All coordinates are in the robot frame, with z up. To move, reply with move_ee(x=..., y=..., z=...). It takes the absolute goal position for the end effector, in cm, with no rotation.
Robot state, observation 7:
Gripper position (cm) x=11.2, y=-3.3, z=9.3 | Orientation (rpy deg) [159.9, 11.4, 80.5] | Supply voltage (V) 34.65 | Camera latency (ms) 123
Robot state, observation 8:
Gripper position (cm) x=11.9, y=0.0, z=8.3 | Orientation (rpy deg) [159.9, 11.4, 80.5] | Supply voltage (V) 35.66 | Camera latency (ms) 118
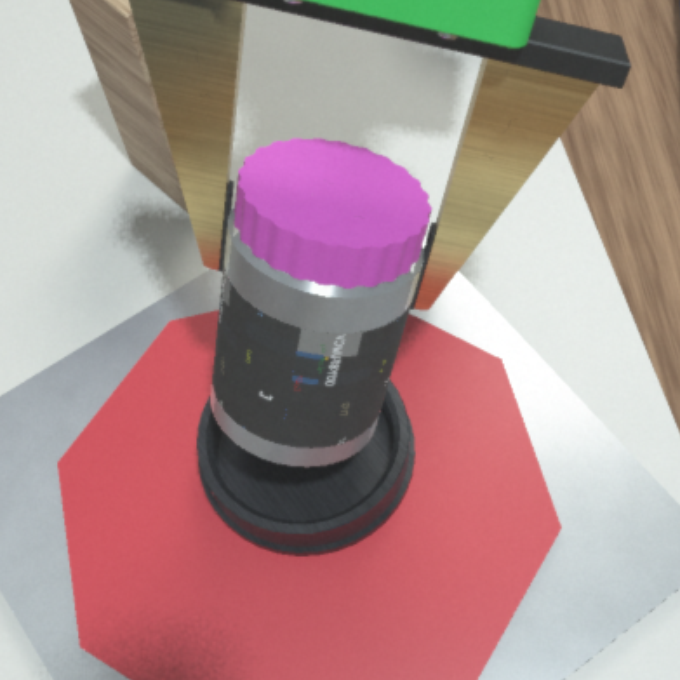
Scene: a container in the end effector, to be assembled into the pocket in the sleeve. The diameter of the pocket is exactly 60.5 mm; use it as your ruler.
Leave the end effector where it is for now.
move_ee(x=11.9, y=0.0, z=8.3)
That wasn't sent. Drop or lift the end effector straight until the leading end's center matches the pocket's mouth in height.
move_ee(x=11.9, y=0.0, z=7.2)
